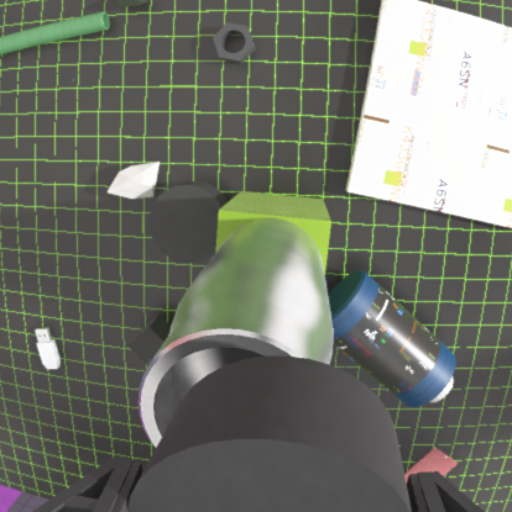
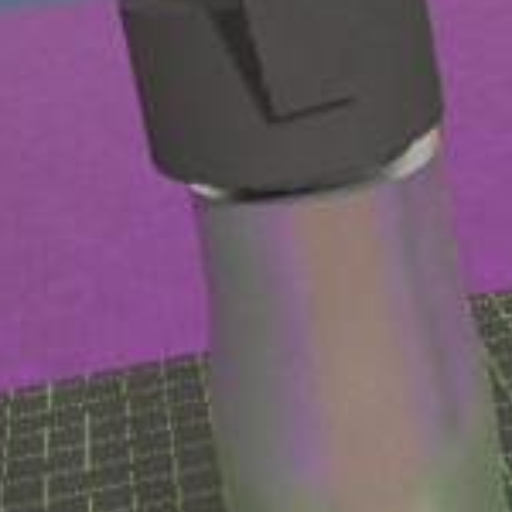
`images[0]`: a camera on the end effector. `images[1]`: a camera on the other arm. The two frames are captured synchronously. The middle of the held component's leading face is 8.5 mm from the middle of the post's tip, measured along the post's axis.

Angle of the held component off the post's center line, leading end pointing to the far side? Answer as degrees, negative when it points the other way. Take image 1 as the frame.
-1.8
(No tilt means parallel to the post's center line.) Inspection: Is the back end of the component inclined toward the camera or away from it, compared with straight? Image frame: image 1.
The back end is inclined 1.8° away from the camera.
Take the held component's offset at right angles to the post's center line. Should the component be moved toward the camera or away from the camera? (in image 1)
toward the camera
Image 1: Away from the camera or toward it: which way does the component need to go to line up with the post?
toward
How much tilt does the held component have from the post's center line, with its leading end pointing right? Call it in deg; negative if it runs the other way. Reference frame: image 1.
+2.1
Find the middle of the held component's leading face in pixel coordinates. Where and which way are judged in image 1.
[282, 454]
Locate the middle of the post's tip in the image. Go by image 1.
[231, 419]
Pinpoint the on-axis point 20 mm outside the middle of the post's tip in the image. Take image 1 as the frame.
[218, 467]
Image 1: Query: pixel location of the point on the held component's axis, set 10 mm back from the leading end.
[278, 481]
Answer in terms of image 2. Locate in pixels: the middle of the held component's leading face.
[297, 131]
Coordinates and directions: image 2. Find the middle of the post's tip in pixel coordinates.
[310, 147]
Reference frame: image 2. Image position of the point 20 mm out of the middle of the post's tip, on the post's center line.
[295, 48]
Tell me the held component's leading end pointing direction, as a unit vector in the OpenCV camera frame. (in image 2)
[0.19, 0.97, 0.18]
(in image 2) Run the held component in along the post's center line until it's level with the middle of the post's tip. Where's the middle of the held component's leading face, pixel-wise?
[304, 174]
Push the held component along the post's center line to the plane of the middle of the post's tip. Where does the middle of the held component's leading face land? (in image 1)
[283, 434]
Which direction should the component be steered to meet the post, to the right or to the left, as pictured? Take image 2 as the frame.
It should be steered to the right.
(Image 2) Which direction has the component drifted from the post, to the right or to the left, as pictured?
It has drifted to the left.
